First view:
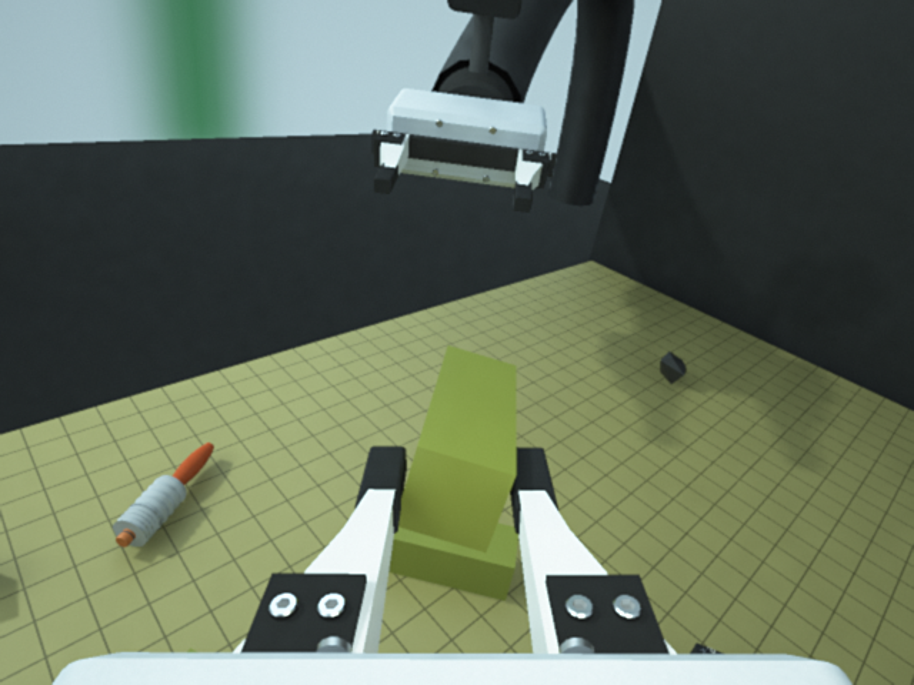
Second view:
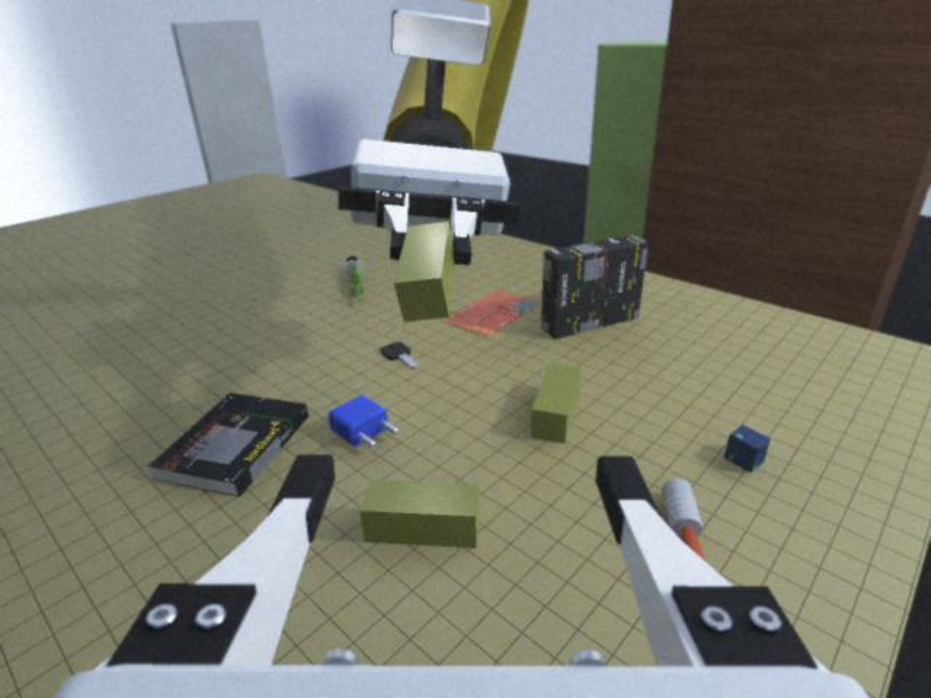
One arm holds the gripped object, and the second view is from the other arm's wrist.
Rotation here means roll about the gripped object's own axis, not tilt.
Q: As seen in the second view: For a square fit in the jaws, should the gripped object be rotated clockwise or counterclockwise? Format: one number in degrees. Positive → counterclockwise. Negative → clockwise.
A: -15

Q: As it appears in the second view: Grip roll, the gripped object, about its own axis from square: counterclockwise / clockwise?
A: counterclockwise

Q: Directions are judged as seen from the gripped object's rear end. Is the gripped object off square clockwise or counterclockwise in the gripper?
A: clockwise

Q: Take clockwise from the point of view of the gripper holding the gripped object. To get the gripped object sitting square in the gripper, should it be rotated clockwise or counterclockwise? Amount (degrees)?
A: counterclockwise, 15°
